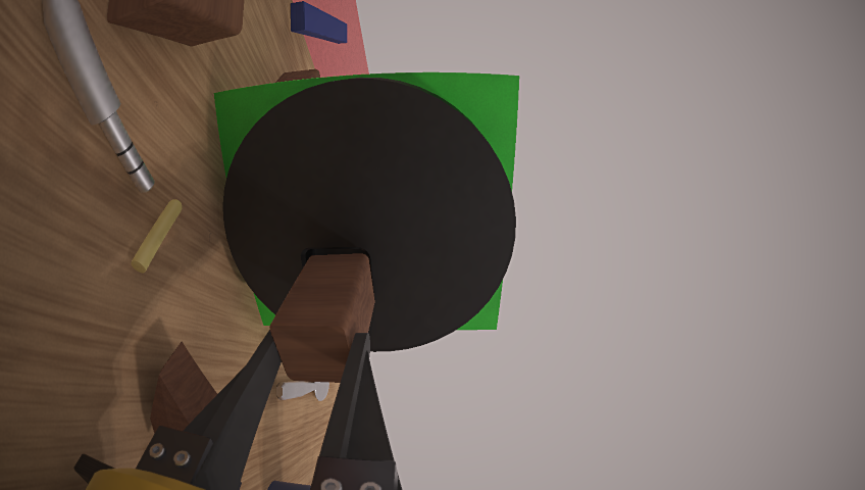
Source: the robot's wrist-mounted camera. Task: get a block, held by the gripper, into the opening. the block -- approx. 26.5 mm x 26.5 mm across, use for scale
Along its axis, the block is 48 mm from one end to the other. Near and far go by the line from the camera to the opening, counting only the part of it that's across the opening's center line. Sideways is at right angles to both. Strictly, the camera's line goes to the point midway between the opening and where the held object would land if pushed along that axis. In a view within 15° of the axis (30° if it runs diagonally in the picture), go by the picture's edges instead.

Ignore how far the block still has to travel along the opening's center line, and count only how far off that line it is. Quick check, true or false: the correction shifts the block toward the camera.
False
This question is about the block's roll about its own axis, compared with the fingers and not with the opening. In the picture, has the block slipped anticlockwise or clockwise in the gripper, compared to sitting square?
anticlockwise
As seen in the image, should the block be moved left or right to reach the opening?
Left
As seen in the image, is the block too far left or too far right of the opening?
Too far right
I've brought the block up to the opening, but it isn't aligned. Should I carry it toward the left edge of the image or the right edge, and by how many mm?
The left edge, 2.2 mm
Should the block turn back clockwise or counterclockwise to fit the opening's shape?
clockwise
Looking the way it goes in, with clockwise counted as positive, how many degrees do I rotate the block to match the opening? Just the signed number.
+2
